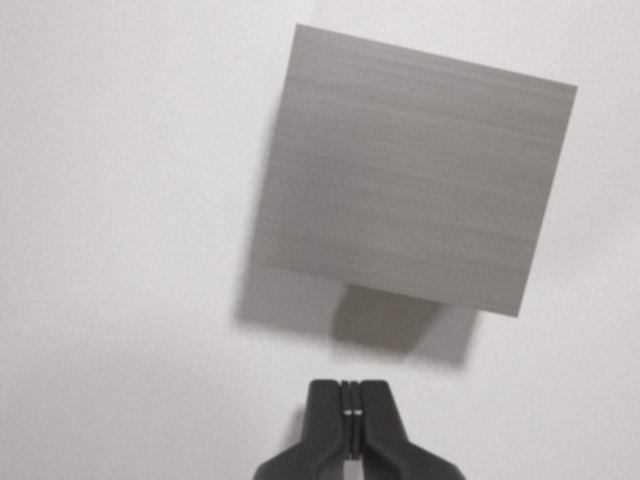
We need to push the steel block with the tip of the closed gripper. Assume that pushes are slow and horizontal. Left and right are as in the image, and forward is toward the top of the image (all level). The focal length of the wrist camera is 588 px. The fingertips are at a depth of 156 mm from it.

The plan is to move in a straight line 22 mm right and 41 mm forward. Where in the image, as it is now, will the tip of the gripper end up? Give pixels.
(435, 249)

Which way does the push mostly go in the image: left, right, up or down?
up

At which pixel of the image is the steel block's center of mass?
(401, 174)

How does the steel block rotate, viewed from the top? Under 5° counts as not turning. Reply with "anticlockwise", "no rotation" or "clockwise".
anticlockwise
